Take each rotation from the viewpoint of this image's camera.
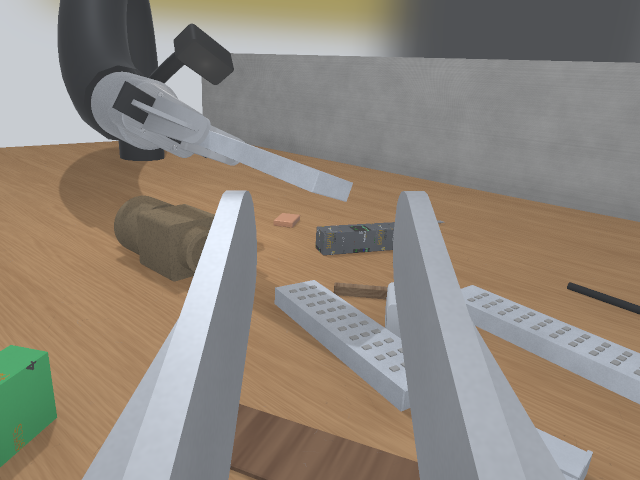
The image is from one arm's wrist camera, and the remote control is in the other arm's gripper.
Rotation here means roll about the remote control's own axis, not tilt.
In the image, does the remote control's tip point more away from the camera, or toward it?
toward
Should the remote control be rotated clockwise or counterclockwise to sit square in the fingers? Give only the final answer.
clockwise
